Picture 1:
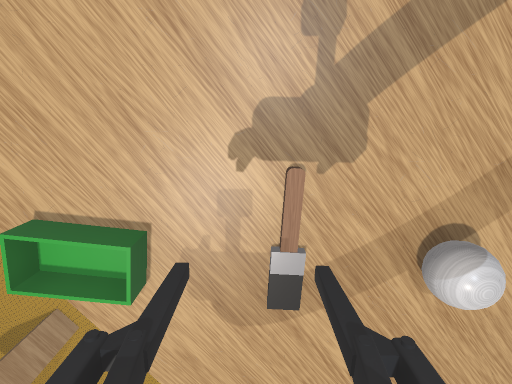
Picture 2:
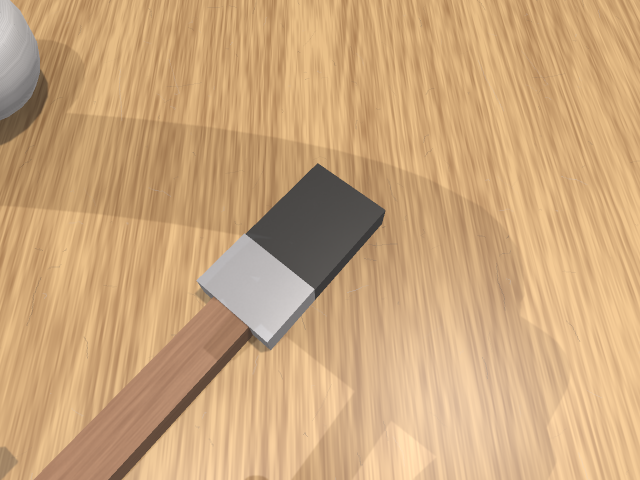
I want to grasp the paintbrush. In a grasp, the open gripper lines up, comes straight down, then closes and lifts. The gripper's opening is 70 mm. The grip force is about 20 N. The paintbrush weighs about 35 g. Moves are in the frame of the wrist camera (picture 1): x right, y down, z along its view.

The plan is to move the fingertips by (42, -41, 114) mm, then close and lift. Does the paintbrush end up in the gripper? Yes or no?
No
